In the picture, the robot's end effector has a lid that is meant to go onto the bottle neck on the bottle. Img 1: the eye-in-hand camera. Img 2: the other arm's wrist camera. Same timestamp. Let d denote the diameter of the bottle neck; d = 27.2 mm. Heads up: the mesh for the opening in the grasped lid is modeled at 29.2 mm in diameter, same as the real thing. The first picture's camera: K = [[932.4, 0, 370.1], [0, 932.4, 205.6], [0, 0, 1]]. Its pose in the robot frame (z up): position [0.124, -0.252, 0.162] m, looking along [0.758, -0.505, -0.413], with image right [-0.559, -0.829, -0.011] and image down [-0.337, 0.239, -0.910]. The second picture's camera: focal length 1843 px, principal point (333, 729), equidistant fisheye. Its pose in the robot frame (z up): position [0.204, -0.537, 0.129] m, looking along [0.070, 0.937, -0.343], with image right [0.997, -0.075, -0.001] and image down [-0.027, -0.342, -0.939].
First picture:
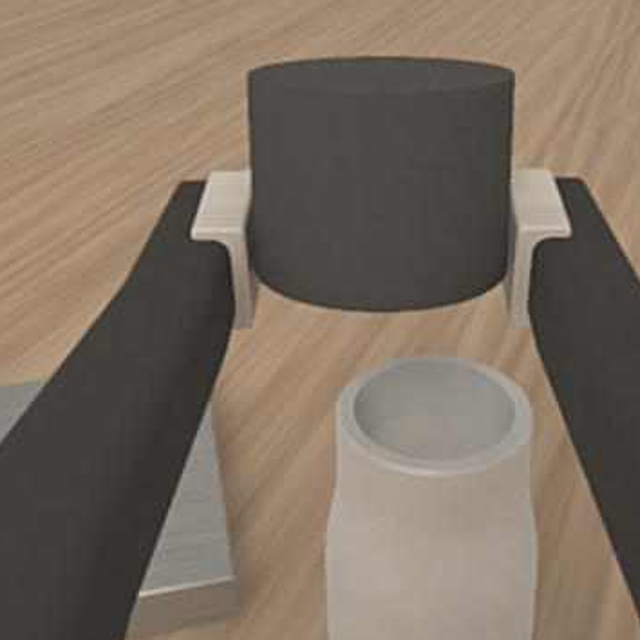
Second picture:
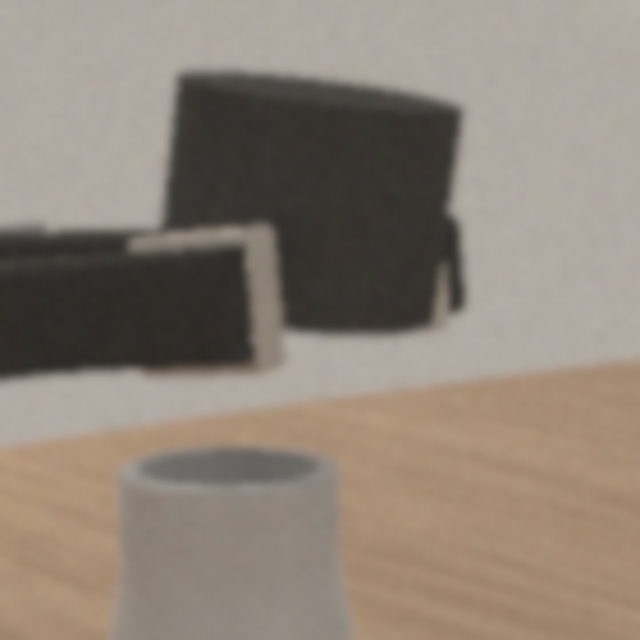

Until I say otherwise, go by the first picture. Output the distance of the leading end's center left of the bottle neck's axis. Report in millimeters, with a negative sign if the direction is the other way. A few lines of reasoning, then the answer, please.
Leading end at (380, 265), bottle neck at (433, 406)
Gap along the axis ≈ 19.5 mm
Pushed straight on, it lands at (381, 385)
Its miss has a component of 52.3 px left
Scale that way ≈ 7.1 px/mm
Offset = 52.3 / 7.1 = 7.4 mm
Answer: 7.4
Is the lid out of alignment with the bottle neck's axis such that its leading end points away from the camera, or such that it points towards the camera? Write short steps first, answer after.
If it were straight, the lid would be seen about 62° from end-on
It's seen about 71° from end-on
Its top leans 71 - 62 = 9° away from the camera, so its leading end points towards the camera
Answer: Towards
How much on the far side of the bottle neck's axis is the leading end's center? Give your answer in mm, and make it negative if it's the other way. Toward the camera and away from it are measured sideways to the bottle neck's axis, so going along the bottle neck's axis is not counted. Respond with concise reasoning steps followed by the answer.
The first picture: leading end at (380, 265), bottle neck at (433, 406)
The second picture: leading end at (294, 302), bottle neck at (228, 466)
Let g be the gap along the axis, d the offset away from the first picture's camera, and s the offset to the right in the first picture
s ≈ -7.4 mm
In the first picture it looks 18.4 mm out along the axis: 0.8 g + 0.59 d + 0.02 s = 18.4
In the second picture it looks 19.7 mm out along the axis: 0.98 g - 0.12 d - 0.17 s = 19.7
Solving: g = 19.4 mm, d = 5.1 mm
Answer: 5.1
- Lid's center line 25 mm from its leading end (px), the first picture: (380, 80)
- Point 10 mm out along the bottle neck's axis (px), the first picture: (435, 345)
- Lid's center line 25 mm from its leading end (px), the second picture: (319, 99)
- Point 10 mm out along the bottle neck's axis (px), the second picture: (227, 385)
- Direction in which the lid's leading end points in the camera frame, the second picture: [-0.12, 0.90, 0.42]
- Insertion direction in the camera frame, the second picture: [0.00, 0.94, 0.34]
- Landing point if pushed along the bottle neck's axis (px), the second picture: (295, 459)
